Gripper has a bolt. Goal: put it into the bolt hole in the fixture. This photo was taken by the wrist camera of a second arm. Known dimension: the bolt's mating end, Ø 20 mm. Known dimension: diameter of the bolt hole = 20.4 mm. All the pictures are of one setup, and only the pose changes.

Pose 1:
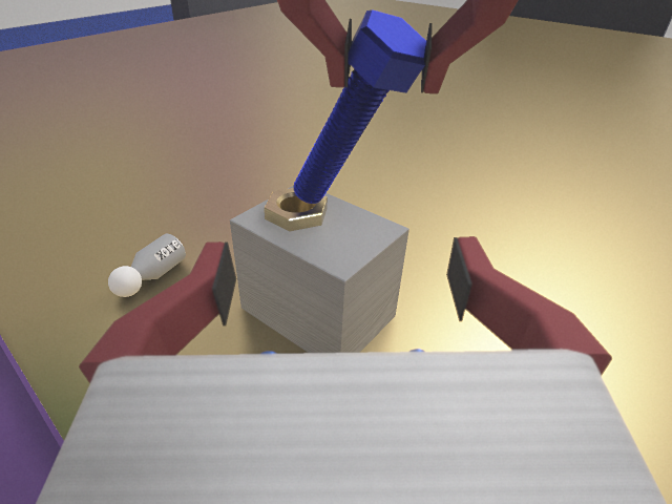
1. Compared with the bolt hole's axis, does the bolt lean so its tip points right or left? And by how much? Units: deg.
21° left
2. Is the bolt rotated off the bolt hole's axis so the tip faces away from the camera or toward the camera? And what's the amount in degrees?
19° away
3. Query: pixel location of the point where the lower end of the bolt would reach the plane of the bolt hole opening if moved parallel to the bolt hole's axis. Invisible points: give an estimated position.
(308, 200)

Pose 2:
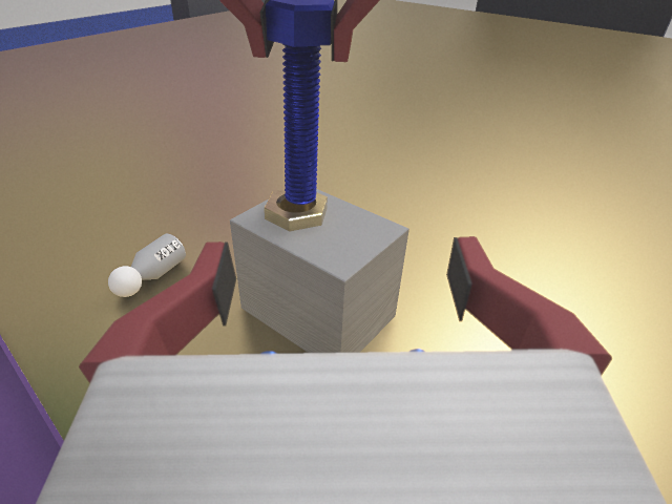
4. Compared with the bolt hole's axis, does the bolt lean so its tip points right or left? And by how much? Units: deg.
1° left
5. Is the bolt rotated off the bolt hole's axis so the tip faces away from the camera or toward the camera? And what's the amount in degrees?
0°
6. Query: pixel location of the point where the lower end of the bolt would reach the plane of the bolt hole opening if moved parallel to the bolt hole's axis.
(300, 197)

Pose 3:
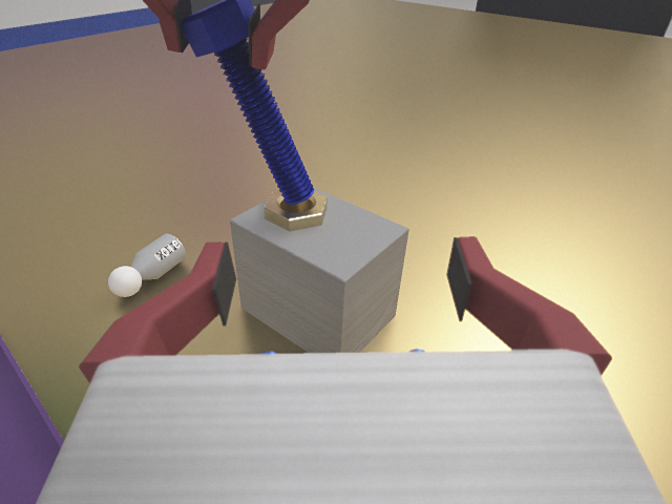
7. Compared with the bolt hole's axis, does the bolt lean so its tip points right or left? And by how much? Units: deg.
21° right
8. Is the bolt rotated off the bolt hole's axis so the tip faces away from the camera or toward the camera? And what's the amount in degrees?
4° toward
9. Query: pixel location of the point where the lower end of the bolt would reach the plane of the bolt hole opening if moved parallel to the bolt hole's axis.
(300, 203)

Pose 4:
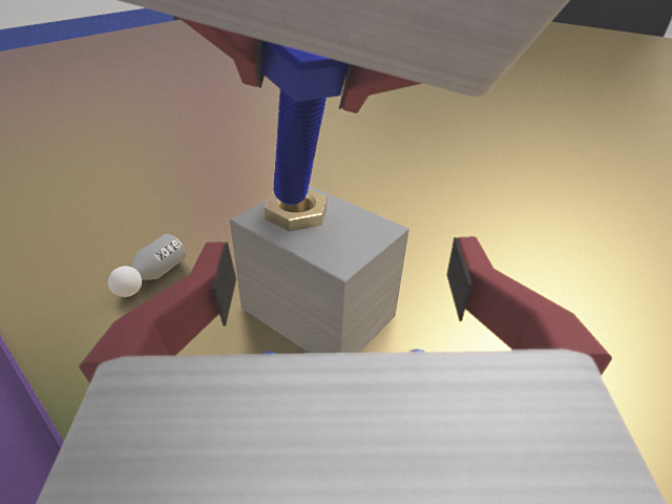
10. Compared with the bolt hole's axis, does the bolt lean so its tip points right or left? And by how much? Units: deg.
5° left
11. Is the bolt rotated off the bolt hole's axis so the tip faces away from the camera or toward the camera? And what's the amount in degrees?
29° away
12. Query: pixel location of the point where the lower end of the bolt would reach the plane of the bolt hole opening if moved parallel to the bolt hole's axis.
(291, 212)

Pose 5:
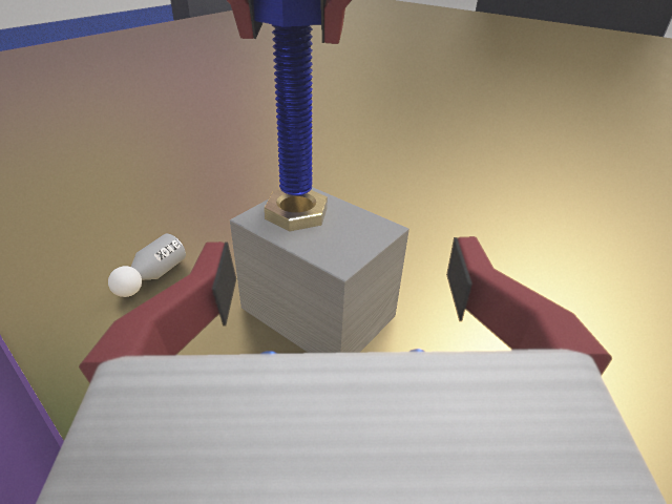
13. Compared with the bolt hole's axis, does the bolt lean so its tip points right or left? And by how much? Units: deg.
0°
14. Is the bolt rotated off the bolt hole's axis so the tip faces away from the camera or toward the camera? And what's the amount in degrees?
0°
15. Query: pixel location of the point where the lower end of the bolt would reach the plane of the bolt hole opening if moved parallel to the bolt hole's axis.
(296, 201)

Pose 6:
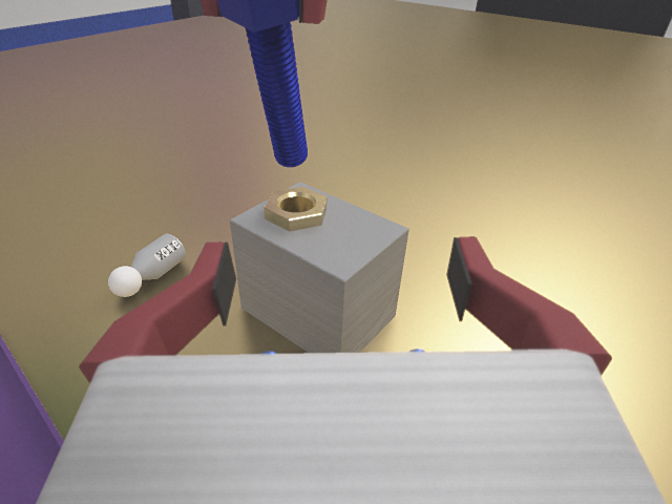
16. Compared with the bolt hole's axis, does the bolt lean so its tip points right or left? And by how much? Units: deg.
6° right
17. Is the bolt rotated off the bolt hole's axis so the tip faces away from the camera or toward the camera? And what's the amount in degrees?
23° away
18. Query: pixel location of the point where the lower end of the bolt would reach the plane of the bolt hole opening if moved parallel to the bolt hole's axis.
(292, 197)

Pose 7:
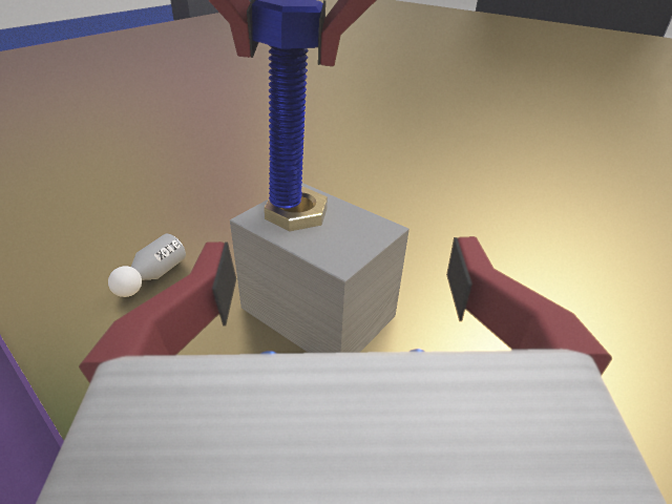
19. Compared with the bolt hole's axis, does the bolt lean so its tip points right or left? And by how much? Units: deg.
3° left
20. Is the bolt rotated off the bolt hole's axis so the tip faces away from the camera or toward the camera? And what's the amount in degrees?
0°
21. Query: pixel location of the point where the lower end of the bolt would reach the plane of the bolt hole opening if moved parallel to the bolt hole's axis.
(285, 201)

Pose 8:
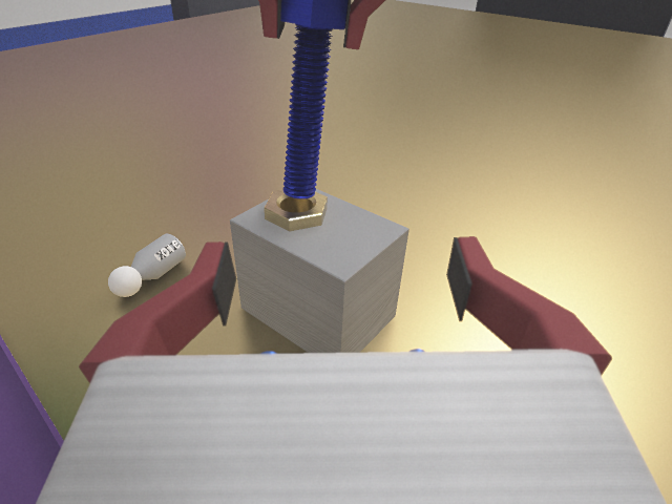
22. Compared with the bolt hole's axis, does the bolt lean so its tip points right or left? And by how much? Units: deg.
6° left
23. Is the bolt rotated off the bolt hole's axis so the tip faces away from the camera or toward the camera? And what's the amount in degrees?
7° toward
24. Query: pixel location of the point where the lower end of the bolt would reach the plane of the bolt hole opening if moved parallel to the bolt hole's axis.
(299, 202)
